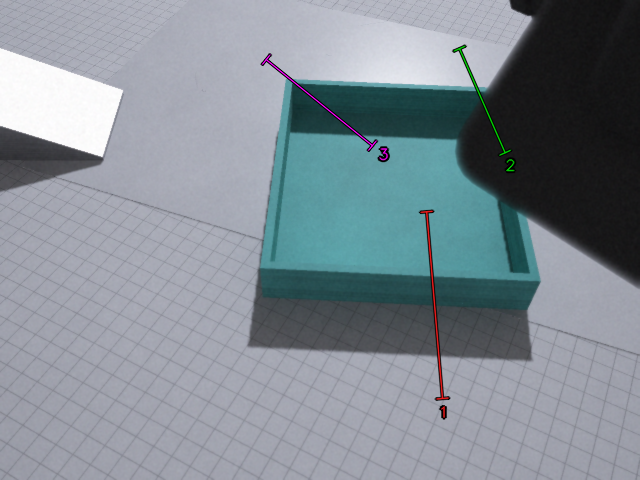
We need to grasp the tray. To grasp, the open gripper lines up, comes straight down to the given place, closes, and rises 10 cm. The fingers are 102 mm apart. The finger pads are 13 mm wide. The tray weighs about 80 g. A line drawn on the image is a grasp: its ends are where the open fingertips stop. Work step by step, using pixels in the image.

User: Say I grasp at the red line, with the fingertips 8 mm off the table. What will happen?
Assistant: Open fingertips: (442, 398) and (426, 211)
Way in: clear.
The fingers overlap it by 15 mm from their tips.
Width at the pads: 3 mm
Once gripped, the pads press on it head-on.
Weight: about 80 g
Center of mass: (391, 187), 69 mm horizontally from the middle of where it's gripped
The pads can hold that.
Answer: It's held firmly, and lifts cleanly.
